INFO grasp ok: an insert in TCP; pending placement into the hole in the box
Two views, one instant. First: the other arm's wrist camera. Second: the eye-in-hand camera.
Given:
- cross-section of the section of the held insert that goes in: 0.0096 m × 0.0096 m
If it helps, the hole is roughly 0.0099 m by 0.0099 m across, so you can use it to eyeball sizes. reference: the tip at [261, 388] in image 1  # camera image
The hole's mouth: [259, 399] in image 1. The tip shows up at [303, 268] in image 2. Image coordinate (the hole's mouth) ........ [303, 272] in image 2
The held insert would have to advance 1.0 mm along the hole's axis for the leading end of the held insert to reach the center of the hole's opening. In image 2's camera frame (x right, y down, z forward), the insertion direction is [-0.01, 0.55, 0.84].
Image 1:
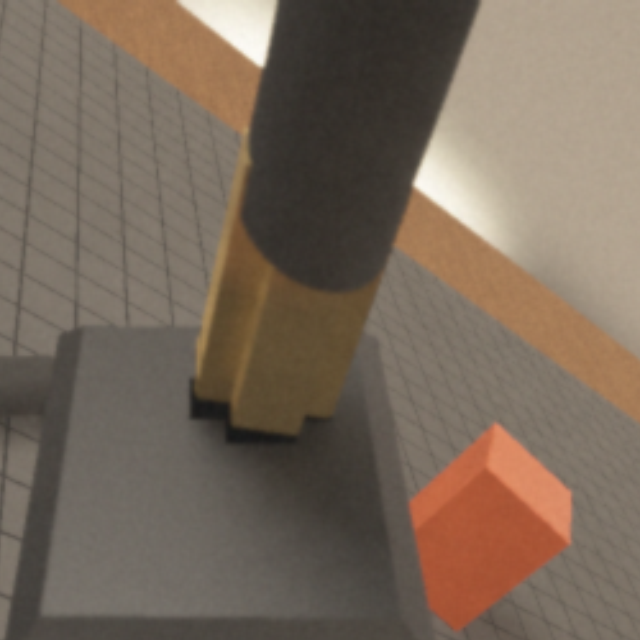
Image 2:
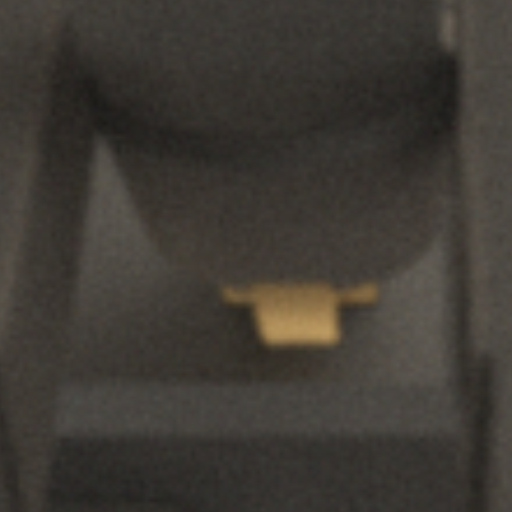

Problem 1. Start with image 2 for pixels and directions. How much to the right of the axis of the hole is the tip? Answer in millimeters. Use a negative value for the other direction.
0
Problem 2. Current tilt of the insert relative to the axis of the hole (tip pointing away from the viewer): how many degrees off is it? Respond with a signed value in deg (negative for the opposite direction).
10
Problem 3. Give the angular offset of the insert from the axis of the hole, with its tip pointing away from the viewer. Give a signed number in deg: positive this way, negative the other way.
10
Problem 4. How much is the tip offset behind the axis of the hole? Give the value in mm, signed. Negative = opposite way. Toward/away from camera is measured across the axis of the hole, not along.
0
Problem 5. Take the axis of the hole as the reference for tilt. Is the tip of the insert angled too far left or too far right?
Too far right
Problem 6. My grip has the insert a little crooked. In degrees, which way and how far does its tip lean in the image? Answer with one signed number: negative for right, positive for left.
-2°
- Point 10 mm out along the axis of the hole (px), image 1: [267, 269]
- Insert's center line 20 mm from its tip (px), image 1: [346, 95]
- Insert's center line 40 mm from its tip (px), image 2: [266, 72]
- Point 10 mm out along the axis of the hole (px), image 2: [300, 206]
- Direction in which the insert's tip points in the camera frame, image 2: [0.00, 0.39, 0.92]
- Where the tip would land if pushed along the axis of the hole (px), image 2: [303, 274]
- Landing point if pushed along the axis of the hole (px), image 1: [261, 399]
